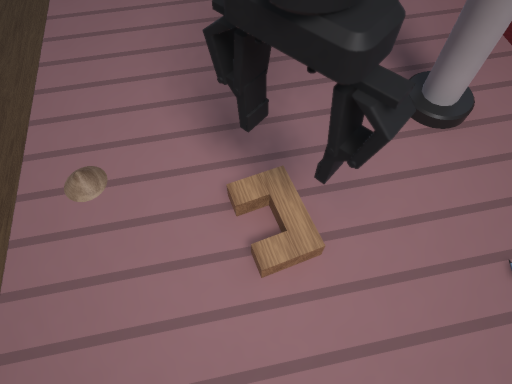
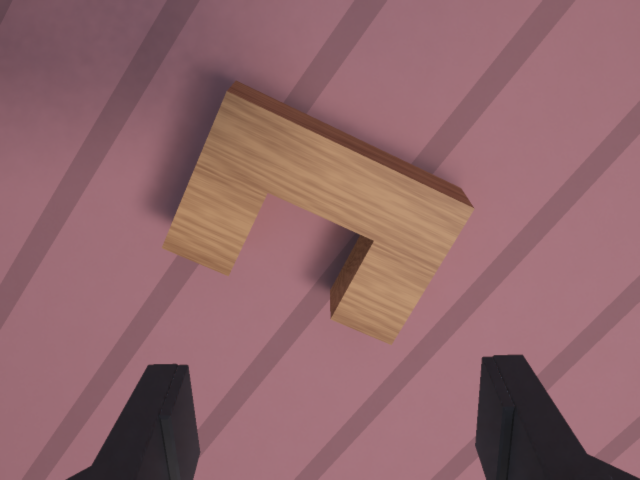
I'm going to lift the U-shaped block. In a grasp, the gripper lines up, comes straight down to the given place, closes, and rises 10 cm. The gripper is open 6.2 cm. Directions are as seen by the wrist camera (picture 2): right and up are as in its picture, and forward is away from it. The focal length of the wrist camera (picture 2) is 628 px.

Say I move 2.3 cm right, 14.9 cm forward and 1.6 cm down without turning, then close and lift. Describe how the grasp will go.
The fingers miss it, and close on air.

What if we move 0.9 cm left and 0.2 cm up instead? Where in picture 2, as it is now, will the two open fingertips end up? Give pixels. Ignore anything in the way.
(153, 401) and (436, 394)

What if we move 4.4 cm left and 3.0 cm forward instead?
(51, 379) and (282, 373)

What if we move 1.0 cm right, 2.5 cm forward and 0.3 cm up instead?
(251, 369) and (490, 363)

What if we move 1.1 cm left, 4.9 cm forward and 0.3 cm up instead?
(190, 355) and (398, 350)

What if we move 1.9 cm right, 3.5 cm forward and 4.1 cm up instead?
(288, 227) and (515, 220)
